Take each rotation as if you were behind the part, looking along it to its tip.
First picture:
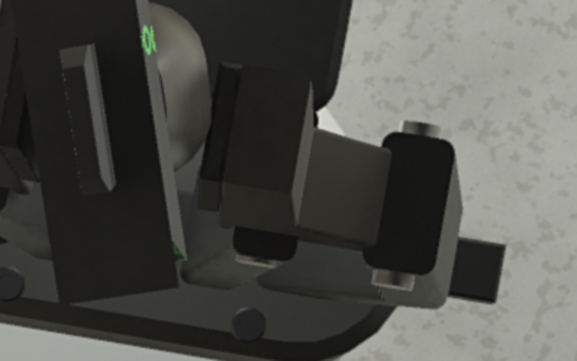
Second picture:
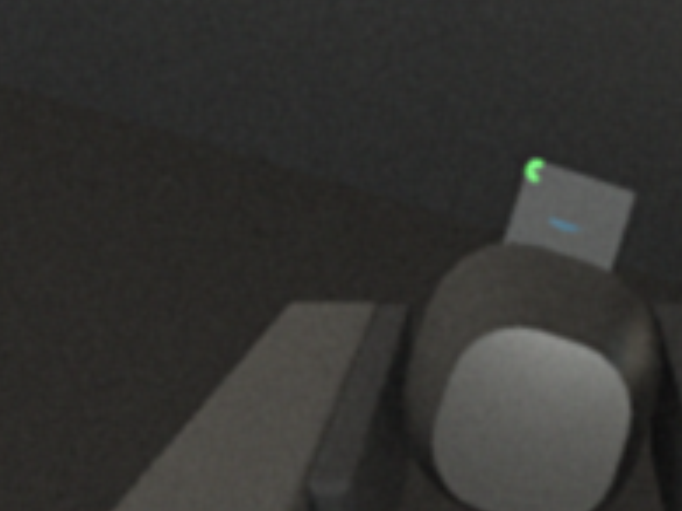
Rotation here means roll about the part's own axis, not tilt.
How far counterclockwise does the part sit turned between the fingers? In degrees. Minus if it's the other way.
-18
